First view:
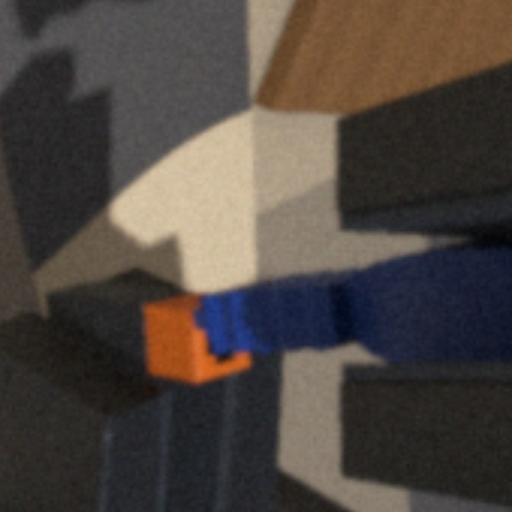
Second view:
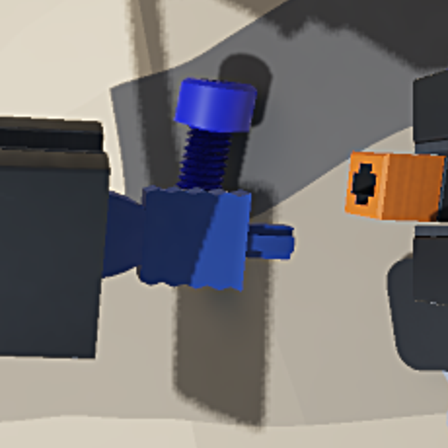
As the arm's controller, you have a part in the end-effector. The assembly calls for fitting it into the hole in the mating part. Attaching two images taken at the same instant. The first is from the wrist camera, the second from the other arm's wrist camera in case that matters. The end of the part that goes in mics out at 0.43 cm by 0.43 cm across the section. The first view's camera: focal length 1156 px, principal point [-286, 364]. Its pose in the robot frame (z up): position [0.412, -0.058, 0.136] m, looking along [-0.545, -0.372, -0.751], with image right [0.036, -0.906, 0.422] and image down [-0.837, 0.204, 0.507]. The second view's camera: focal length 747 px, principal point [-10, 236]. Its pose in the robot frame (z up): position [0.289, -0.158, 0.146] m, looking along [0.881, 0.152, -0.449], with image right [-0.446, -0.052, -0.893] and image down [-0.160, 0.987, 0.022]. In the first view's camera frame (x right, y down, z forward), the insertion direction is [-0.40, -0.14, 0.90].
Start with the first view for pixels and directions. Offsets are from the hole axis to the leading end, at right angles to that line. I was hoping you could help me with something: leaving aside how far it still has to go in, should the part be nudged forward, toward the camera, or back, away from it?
back
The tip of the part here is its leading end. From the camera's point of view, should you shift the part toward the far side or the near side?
The far side
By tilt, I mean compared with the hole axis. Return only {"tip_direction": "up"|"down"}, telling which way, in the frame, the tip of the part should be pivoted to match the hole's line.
{"tip_direction": "up"}
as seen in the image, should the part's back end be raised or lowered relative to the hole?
it should be lowered.
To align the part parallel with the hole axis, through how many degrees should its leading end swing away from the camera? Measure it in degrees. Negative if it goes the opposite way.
-3
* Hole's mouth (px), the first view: [224, 340]
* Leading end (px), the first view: [209, 315]
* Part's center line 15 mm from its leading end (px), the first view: [342, 307]
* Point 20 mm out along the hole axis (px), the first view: [401, 367]
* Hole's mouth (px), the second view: [363, 184]
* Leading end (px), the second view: [289, 242]
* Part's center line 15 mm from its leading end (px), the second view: [170, 235]
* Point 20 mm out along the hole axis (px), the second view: [200, 176]
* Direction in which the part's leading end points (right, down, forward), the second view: [0.99, 0.06, -0.09]
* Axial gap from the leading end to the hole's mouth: 5.9 mm
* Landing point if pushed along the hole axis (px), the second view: [334, 244]
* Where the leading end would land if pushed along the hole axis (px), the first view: [163, 309]
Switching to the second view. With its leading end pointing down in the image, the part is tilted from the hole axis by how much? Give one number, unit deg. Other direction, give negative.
0
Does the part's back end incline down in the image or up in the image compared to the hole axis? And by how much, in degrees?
0°
